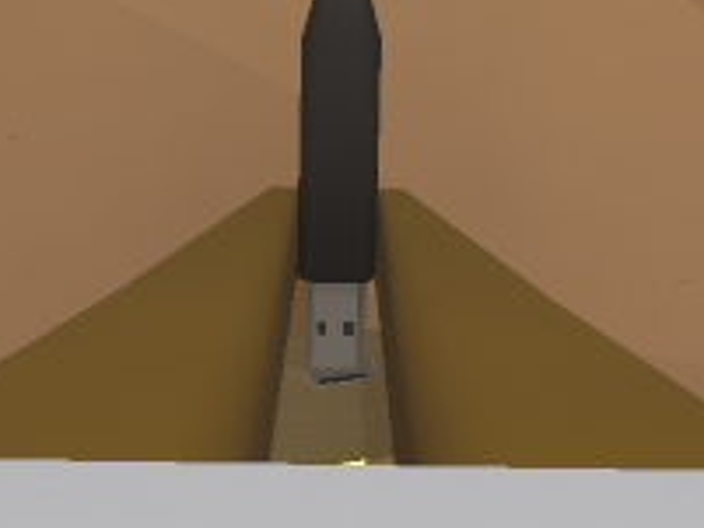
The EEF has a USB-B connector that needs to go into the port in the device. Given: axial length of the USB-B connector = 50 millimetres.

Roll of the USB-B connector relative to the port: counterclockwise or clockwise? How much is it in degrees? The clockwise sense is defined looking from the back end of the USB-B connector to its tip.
Can't tell exactly from this view: somewhere between 7° clockwise and 21° counterclockwise. I'd look again from closer, or from another side.
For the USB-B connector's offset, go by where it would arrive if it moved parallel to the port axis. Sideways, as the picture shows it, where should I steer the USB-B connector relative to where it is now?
Further right
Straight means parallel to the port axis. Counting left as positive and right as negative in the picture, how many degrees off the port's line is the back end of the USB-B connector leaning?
-9°
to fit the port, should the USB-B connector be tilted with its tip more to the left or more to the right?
right
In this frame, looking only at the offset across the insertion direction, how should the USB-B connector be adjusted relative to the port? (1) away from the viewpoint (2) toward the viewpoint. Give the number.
2
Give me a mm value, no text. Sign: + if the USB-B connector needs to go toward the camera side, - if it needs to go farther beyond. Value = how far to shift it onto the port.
2.7
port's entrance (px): (341, 372)
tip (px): (333, 362)
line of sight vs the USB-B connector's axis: 73°
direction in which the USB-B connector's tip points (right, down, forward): [-0.03, 0.99, 0.10]
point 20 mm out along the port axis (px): (321, 224)
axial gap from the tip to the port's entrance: 0.0007 m
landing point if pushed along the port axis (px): (334, 367)
